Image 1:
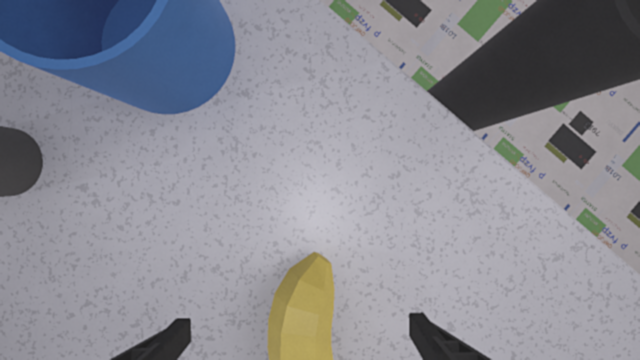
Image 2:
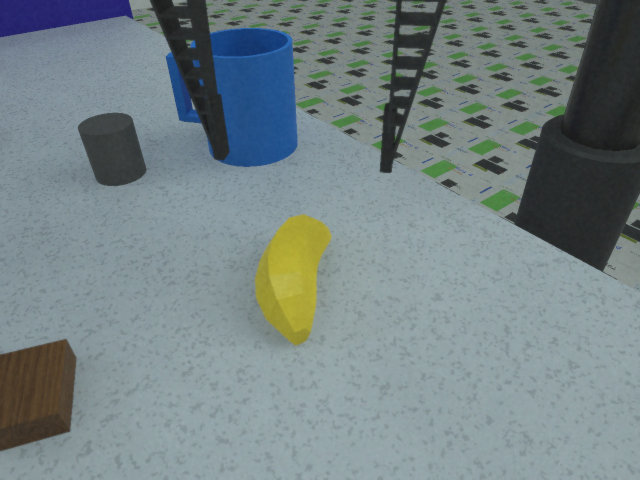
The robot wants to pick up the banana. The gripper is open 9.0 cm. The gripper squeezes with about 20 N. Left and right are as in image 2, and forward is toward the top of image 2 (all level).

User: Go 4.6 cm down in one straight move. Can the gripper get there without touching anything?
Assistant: Yes.
